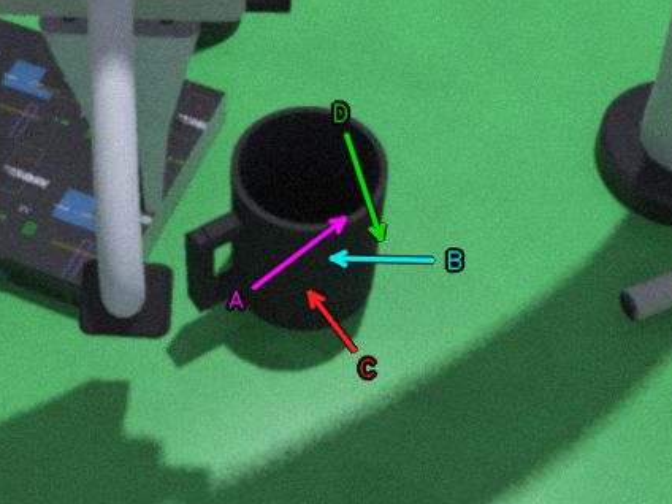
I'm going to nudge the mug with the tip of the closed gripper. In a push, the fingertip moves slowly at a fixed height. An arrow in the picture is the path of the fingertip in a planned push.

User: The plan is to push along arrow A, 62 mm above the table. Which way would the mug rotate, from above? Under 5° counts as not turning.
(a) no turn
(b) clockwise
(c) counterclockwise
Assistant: c
